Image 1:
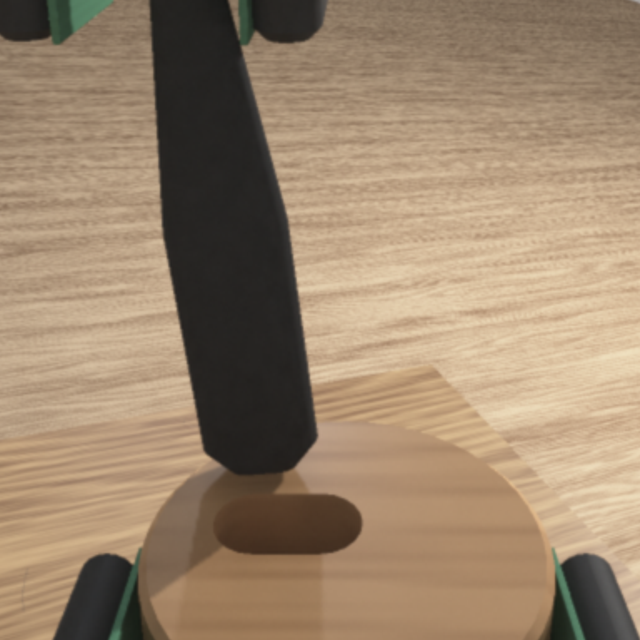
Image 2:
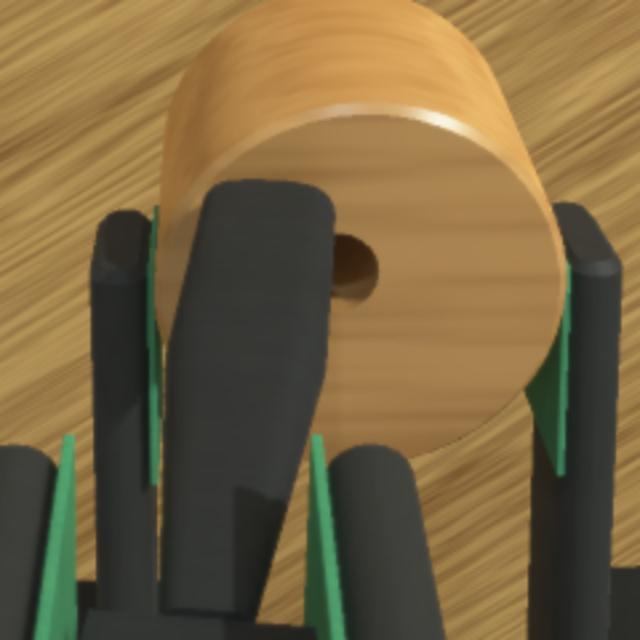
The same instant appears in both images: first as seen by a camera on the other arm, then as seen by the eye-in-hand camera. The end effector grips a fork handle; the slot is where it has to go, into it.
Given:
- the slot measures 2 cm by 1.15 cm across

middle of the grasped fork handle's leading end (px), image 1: [264, 463]
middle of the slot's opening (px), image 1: [288, 522]
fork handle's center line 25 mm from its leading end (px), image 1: [239, 308]
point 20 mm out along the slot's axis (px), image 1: [284, 396]
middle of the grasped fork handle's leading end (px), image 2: [270, 197]
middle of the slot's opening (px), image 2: [301, 273]
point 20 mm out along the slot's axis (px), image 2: [311, 366]
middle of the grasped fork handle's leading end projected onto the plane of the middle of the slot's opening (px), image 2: [270, 194]
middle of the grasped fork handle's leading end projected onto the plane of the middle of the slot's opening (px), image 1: [264, 467]
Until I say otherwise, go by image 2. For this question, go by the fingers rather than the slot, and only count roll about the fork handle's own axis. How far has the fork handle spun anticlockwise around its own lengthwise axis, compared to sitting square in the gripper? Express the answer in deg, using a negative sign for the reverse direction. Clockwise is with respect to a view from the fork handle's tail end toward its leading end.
0
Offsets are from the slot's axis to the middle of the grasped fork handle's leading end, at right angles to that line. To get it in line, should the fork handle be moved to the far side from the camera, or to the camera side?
To the far side from the camera, 11.6 mm.
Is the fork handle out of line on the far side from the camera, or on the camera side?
On the camera side, 11.6 mm.
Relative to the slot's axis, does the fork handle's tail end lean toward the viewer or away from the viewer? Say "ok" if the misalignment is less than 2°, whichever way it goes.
toward
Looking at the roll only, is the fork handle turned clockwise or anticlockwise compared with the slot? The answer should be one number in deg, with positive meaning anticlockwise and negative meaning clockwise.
-1
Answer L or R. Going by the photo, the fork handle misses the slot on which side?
L
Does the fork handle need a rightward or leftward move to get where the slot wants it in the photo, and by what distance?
Rightward, 3.0 mm
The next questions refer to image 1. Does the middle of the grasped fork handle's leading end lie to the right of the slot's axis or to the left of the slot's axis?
left
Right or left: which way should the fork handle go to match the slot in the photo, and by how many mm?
Right, 3.0 mm
